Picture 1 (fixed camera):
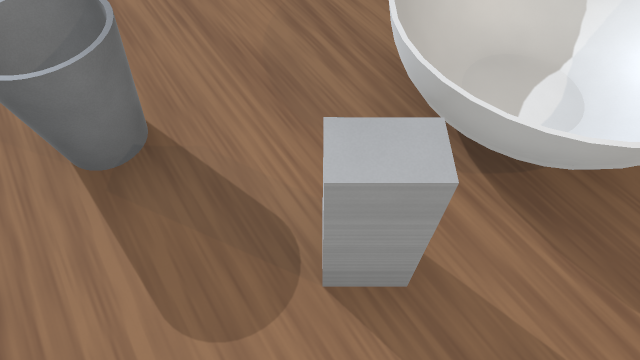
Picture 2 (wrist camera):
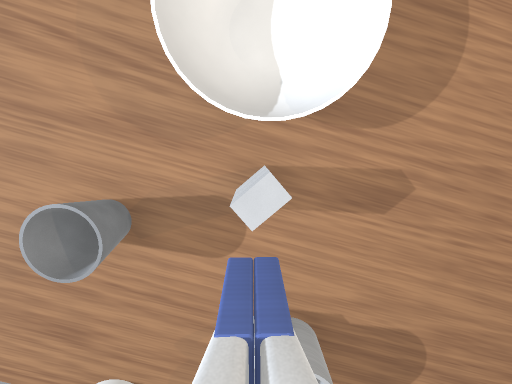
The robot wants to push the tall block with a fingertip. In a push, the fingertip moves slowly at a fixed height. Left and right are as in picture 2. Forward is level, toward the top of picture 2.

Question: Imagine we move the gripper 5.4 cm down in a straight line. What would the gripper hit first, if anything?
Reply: Nothing
